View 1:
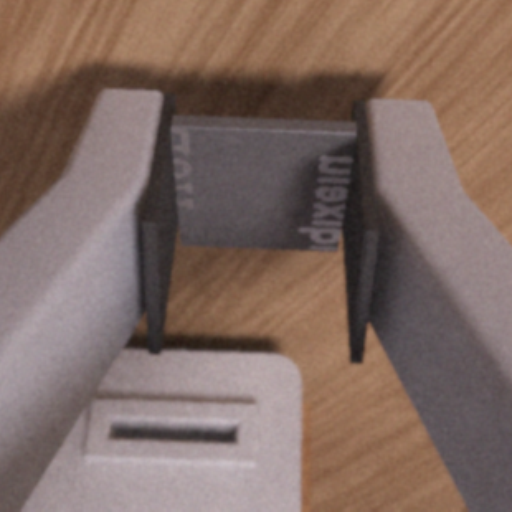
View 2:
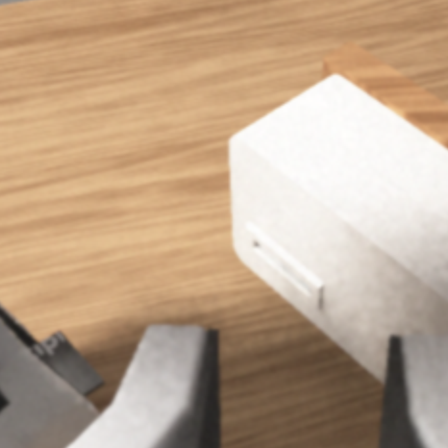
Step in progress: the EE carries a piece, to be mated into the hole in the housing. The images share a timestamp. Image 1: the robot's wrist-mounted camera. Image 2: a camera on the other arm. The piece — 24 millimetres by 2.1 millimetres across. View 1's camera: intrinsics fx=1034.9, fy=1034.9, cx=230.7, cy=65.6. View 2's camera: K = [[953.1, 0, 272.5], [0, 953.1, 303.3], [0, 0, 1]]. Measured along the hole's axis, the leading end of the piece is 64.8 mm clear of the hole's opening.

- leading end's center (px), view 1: [259, 243]
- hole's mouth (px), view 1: [172, 429]
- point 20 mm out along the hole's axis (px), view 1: [163, 390]
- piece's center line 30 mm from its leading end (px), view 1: [263, 132]
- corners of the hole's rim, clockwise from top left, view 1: [109, 418], [236, 422], [236, 441], [107, 437]
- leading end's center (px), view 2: [82, 356]
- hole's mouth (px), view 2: [281, 267]
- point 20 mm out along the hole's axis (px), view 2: [233, 301]
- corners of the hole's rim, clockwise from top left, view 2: [254, 240], [309, 287], [308, 295], [254, 248]
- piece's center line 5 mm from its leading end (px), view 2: [68, 365]
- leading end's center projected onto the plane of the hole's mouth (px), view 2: [243, 246]
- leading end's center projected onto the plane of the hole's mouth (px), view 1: [263, 405]
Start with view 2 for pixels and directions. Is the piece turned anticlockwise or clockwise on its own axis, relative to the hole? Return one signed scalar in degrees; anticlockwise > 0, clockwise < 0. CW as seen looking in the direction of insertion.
0.0
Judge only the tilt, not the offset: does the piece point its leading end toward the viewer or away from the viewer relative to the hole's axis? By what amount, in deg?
0.0°
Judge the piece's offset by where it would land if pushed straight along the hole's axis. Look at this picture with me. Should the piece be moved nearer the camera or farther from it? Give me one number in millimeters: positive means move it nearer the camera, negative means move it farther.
+14.4 mm
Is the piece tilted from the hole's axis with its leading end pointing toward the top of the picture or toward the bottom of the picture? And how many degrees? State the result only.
down, 2.2°
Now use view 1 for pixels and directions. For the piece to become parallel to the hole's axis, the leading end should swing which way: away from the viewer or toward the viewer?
toward
